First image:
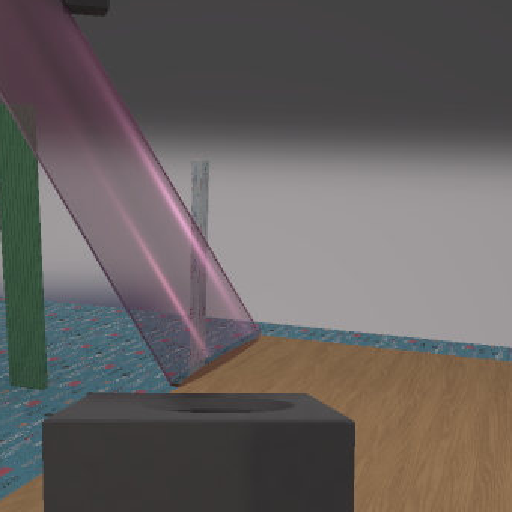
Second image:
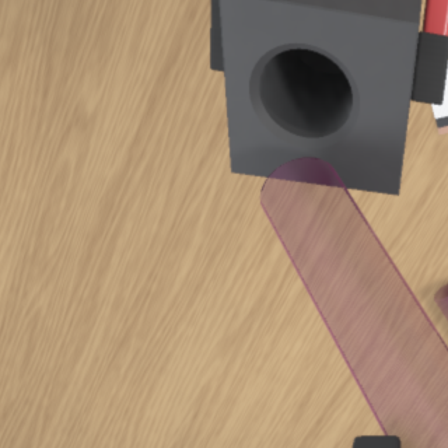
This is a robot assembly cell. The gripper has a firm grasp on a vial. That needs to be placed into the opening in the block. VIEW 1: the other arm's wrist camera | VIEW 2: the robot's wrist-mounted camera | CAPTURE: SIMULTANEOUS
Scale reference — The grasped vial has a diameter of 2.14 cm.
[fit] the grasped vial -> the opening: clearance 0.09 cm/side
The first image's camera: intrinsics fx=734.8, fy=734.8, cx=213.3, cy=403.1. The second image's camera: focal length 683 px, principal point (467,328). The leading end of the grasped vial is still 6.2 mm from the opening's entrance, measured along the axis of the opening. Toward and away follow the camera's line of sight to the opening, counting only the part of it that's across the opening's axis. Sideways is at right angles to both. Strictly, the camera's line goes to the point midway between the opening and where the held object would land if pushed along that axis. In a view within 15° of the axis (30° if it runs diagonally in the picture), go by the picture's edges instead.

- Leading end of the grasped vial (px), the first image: (217,363)
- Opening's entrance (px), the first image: (217,404)
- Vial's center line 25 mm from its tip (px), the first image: (156,259)
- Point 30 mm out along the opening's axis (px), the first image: (218,229)
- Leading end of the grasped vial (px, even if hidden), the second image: (298,188)
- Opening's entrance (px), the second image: (305,98)
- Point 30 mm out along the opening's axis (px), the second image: (283,158)
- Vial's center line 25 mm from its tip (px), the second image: (336,253)
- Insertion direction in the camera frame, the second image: [-0.02, -0.68, 0.73]
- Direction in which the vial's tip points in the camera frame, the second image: [-0.49, -0.74, 0.46]
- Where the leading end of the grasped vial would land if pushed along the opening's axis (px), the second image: (302,176)
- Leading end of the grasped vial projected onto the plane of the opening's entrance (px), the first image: (217,393)

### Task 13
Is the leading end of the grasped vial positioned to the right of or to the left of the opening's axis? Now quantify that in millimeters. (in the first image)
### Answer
0 mm

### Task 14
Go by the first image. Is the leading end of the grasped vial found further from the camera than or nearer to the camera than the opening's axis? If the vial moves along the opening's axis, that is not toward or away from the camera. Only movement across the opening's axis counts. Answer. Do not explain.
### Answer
Further

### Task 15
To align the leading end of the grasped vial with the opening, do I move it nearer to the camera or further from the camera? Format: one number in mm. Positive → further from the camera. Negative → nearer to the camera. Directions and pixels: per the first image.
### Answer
-22

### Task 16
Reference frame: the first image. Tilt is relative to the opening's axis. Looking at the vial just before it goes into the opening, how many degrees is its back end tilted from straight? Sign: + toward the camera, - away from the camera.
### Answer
-9°

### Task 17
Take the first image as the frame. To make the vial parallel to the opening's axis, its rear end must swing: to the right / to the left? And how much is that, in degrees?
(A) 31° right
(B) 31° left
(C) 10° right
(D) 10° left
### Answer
A

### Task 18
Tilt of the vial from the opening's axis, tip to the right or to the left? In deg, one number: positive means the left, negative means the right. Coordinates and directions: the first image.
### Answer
-31

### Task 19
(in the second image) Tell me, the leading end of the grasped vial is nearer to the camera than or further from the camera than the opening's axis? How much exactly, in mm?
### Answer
21 mm further

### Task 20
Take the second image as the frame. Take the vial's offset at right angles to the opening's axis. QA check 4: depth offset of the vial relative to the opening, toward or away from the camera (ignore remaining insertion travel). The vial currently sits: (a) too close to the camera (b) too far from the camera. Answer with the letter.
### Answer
b
